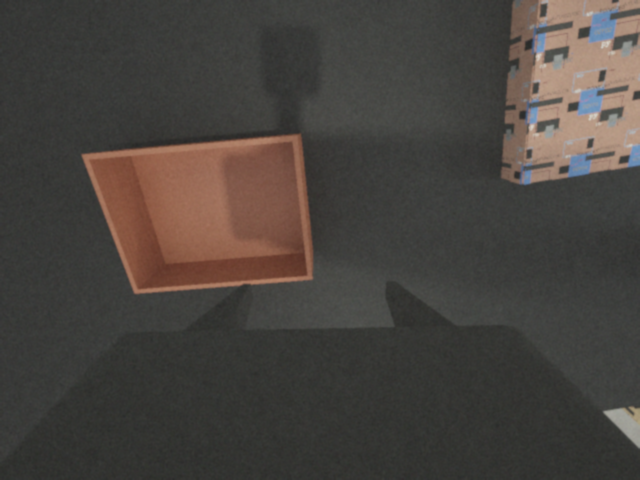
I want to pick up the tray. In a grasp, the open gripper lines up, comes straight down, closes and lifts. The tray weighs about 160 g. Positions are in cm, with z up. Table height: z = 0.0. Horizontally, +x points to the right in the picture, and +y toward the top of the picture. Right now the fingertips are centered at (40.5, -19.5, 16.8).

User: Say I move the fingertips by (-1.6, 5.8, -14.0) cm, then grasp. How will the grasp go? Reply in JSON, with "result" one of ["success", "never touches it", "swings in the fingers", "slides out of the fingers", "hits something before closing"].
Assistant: {"result": "hits something before closing"}

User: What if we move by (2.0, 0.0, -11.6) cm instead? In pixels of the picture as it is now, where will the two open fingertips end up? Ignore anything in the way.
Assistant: (306, 215) and (378, 214)

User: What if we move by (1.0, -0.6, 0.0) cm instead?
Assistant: (275, 302) and (406, 300)

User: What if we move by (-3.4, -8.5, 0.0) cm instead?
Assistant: (204, 422) and (312, 420)

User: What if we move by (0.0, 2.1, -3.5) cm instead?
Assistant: (262, 222) and (374, 221)
